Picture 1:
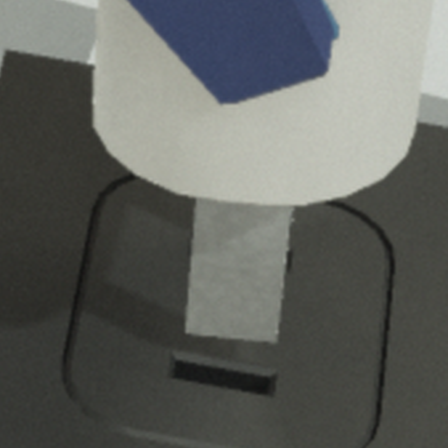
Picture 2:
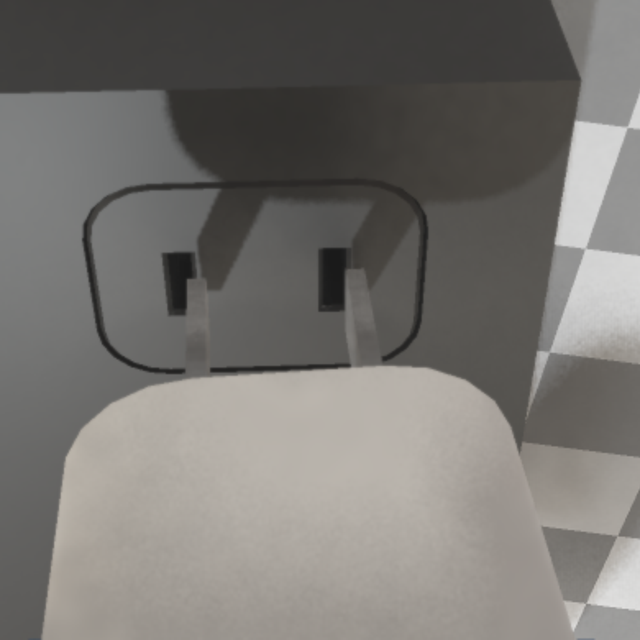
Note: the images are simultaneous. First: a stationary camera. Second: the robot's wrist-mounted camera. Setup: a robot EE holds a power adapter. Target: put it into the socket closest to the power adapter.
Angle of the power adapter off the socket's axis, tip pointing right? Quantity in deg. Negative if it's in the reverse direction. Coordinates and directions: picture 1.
6
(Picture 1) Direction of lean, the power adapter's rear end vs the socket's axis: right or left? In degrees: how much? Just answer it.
Left, 6°
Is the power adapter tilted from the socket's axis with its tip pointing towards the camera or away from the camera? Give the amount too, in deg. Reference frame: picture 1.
Towards, 2°
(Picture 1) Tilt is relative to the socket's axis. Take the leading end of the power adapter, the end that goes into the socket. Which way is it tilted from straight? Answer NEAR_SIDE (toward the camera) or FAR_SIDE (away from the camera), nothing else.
NEAR_SIDE
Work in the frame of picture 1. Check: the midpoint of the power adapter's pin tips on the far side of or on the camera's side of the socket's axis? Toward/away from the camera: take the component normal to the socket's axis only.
Far side
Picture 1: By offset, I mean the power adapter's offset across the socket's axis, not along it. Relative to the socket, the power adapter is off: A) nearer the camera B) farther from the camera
B
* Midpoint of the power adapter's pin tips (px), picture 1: (239, 276)
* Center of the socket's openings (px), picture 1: (231, 311)
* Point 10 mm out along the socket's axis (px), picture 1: (257, 207)
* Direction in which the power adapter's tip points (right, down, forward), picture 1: [0.05, 0.70, 0.71]
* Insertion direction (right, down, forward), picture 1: [-0.05, 0.65, 0.76]
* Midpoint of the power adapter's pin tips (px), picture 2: (276, 300)
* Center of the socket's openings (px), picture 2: (258, 282)
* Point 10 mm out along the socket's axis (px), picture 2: (257, 379)
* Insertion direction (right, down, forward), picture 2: [-0.04, -0.57, 0.82]
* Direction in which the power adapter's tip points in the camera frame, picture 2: [-0.08, -0.48, 0.87]
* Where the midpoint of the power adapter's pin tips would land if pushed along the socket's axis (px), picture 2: (276, 282)
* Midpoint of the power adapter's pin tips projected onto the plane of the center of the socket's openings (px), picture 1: (234, 297)
